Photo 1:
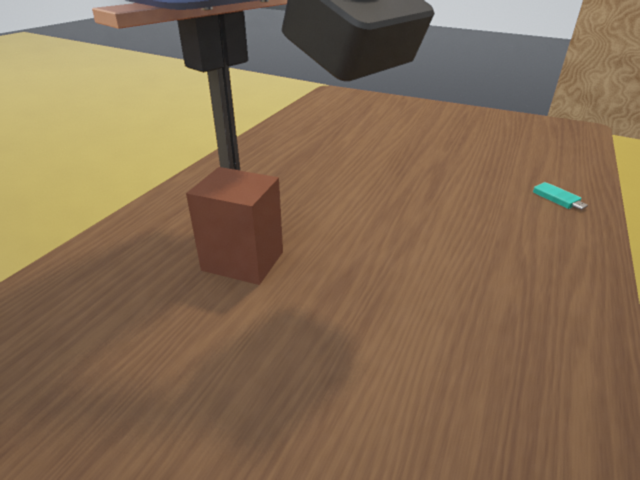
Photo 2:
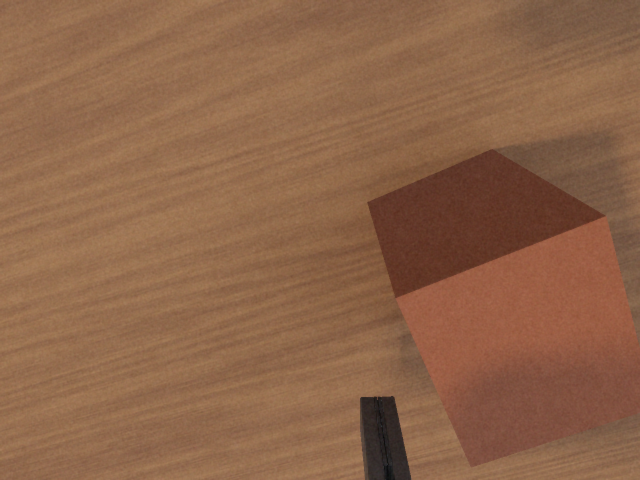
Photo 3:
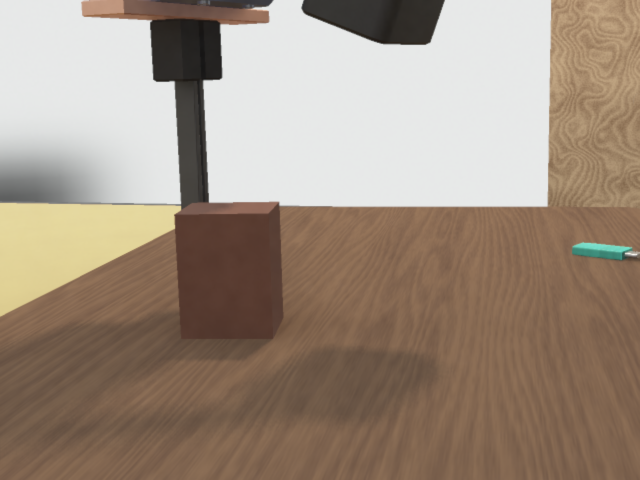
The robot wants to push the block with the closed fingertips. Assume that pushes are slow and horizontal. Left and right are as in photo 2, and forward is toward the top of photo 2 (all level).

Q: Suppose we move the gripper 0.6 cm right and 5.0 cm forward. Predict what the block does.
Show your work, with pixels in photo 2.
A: The push goes from (377, 414) to (418, 206).
In photo 2, it goes mostly up.
The center of mass is at (483, 285).
The push's line passes left of the center of mass.
Pushing up, left of the center of mass, turns it clockwise.
Answer: It slides, and turns clockwise by about 25° (seen from above).
